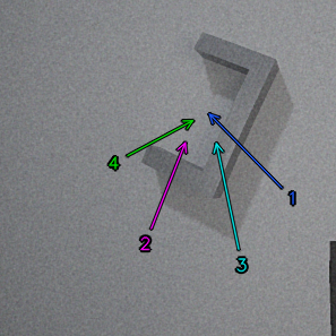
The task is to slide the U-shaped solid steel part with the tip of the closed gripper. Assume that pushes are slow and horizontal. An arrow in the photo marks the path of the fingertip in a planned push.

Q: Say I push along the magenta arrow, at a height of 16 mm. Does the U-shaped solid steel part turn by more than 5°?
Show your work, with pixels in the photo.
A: The push goes from (151, 228) to (185, 142).
In the photo, it goes mostly up.
The center of mass is at (220, 118).
The push's line passes left of the center of mass.
Pushing up, left of the center of mass, turns it clockwise.
Answer: Yes
